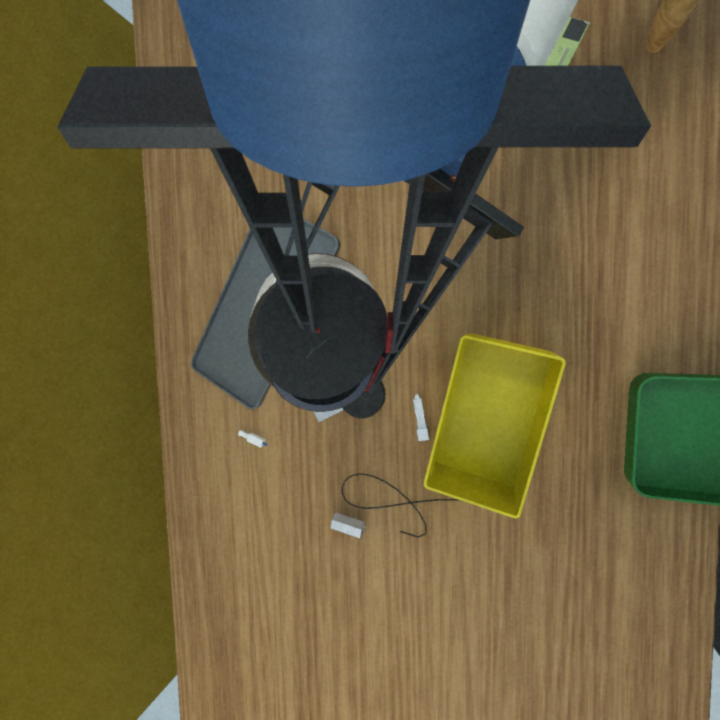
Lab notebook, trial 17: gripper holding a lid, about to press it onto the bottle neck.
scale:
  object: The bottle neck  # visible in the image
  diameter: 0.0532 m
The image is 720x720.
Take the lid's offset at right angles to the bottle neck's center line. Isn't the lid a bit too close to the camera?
Yes
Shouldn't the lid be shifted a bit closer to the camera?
No
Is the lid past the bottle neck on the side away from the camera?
No
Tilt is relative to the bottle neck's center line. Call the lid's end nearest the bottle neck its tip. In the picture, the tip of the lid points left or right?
left
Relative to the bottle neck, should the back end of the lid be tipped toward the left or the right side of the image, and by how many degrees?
Toward the left side, 17.9 degrees
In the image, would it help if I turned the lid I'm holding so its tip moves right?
Yes
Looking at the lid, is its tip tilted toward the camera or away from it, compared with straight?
toward
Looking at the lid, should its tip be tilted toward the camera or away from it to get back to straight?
away
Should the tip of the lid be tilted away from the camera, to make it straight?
Yes
